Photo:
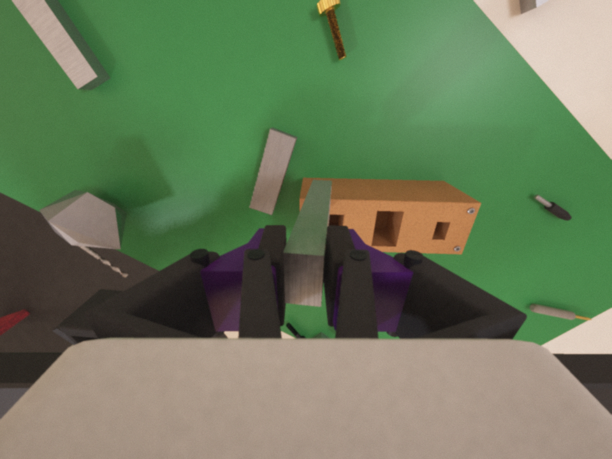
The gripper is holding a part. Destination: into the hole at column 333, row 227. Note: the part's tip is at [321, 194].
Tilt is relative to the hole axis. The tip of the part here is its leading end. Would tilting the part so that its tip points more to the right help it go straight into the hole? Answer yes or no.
no
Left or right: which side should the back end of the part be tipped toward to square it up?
Right
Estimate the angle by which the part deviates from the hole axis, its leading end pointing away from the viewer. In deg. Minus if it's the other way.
3
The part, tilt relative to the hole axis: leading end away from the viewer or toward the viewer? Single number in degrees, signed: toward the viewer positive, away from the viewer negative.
-3
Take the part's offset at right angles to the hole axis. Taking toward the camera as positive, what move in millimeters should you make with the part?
-27 mm
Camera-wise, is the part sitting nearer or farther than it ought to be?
nearer
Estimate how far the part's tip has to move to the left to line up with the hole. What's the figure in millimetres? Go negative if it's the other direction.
-6
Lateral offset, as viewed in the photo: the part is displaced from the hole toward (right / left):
Left
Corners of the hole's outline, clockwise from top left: [325, 214], [344, 215], [341, 240], [323, 239]
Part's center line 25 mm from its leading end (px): [319, 207]
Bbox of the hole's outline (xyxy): [323, 214, 344, 240]
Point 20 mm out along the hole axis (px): [335, 242]
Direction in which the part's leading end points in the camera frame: [0.12, -0.42, 0.90]
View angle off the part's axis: 17 degrees
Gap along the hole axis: 1 mm
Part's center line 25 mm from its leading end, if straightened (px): [322, 209]
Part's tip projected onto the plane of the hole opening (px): [321, 194]
